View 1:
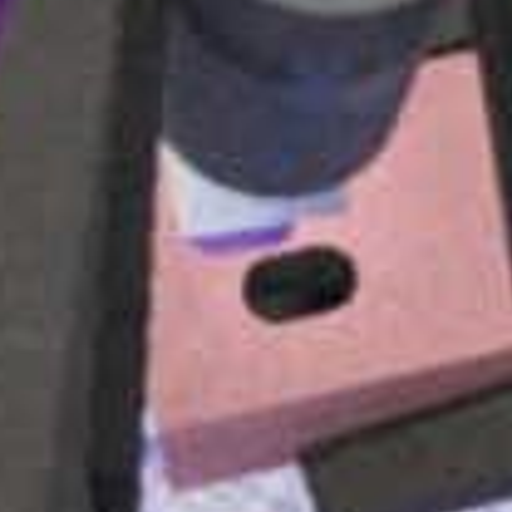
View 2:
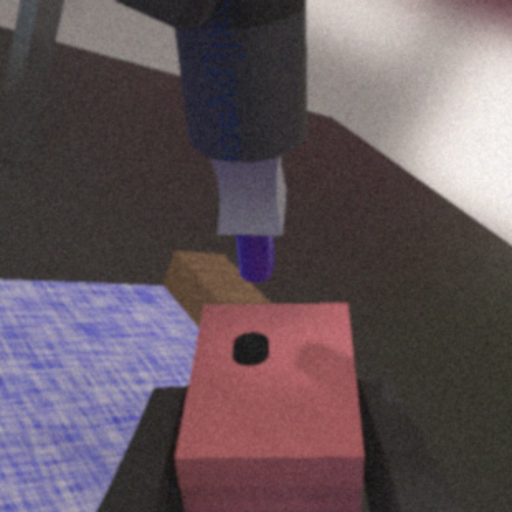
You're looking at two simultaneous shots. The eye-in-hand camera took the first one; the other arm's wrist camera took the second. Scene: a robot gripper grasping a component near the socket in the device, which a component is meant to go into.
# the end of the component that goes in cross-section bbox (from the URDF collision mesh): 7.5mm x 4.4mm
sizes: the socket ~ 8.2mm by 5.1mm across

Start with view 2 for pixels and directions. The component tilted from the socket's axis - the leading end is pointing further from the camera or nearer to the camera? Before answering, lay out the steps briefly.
If it were straight, the component would be seen about 61° from end-on
It's seen about 54° from end-on
Its back end leans 61 - 54 = 7° nearer to the camera, so its leading end points further from the camera
Answer: Further
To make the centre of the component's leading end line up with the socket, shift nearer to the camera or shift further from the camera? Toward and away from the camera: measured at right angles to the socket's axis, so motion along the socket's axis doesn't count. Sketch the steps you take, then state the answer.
View 2: leading end at [256, 266], socket at [250, 348]
View 1: leading end at [239, 221], socket at [299, 283]
Let g be the gap along the axis, d the offset away from view 2's camera, and s the offset to the right in view 2
s ≈ 1.5 mm
In view 2 it looks 10.9 mm out along the axis: 0.82 g + 0.57 d - 0.01 s = 10.9
In view 1 it looks -3.9 mm across the axis (right is positive): -0.95 d - 0.31 s = -3.9
Solving: g = 10.8 mm, d = 3.6 mm
Answer: Nearer
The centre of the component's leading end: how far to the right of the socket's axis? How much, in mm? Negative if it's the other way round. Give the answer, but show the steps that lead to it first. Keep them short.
Leading end at [256, 266], socket at [250, 348]
Gap along the axis ≈ 10.8 mm
Pushed straight in, it lands at [260, 333]
Its miss has a component of 10.3 px to the right
Scale that way ≈ 7.11 px/mm
Offset = 10.3 / 7.11 = 1.4 mm
Answer: 1.4
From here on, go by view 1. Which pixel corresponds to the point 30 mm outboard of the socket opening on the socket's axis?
[299, 98]
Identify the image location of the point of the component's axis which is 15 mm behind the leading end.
[267, 119]
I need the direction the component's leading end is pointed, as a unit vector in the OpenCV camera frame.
[-0.12, 0.51, 0.85]
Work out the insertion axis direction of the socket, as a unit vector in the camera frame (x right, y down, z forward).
[0.01, 0.49, 0.87]
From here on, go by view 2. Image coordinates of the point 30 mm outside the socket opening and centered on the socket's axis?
[237, 129]
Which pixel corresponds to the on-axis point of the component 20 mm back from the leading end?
[247, 121]
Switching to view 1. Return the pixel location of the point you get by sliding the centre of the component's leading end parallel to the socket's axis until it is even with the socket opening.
[242, 280]
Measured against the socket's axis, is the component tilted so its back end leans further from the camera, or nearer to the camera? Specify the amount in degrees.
1° further
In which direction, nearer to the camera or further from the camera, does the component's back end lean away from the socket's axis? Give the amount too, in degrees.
1° further
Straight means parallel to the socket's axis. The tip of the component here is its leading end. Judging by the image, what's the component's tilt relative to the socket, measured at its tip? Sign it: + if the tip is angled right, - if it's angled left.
-8°
